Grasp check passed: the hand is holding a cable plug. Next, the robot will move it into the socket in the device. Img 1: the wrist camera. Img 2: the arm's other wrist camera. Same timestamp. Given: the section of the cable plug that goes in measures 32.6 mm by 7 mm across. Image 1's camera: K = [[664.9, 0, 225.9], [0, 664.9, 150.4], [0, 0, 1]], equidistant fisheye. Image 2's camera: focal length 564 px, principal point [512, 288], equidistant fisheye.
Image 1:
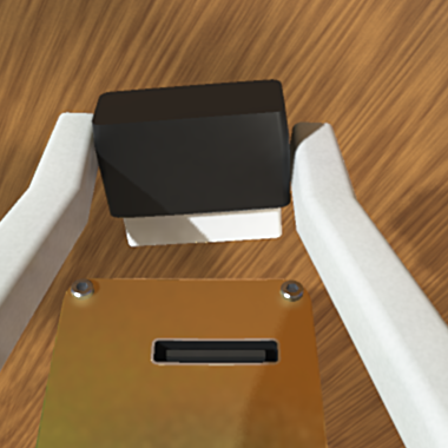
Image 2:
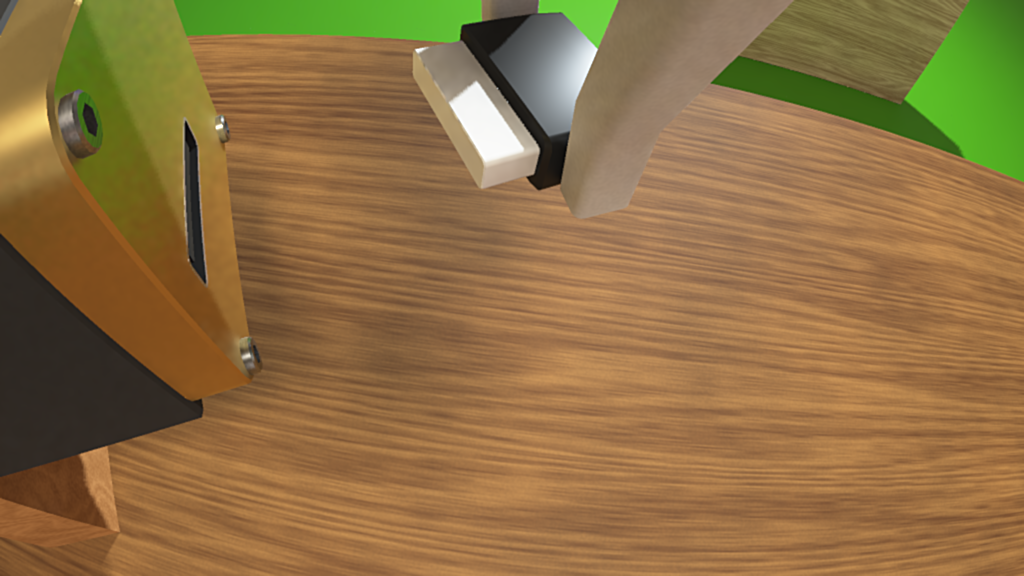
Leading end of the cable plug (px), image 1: [205, 231]
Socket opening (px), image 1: [215, 351]
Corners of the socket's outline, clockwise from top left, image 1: [154, 340], [277, 340], [278, 362], [152, 362]
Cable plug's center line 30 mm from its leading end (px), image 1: [189, 112]
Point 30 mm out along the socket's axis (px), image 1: [215, 279]
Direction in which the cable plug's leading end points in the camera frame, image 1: [0.08, 0.82, 0.57]
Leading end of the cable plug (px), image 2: [444, 113]
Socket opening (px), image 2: [192, 195]
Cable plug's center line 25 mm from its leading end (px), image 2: [565, 87]
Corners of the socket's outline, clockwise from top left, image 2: [184, 117], [197, 144], [207, 287], [188, 262]
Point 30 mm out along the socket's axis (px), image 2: [359, 143]
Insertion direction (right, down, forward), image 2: [-0.93, 0.29, -0.24]
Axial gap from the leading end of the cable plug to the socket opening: 45.6 mm
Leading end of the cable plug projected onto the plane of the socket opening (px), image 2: [192, 186]
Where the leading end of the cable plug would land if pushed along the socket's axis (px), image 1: [208, 351]

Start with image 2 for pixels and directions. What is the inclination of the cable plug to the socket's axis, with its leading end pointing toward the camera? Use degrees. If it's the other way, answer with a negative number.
6

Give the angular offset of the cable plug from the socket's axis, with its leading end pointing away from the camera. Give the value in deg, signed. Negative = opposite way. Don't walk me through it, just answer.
-6

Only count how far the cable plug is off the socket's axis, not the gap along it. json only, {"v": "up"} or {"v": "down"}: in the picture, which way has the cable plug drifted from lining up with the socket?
{"v": "up"}

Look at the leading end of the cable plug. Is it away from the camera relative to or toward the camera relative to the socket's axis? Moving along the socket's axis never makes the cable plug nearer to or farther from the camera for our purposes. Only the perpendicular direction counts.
Away
